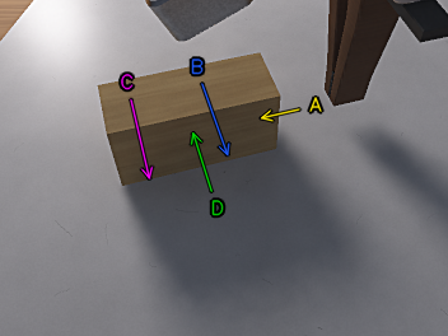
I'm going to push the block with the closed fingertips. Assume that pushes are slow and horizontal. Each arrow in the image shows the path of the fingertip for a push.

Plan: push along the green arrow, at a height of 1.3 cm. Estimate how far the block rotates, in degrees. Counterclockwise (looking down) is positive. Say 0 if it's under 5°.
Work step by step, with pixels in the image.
The push goes from (211, 191) to (193, 133).
In the image, it goes mostly up.
The center of mass is at (191, 118). Projected to the push's height, it's at (192, 128).
The push's line passes through the center of mass.
Pushing up, through the center of mass, slides it with almost no turn.
Answer: 0
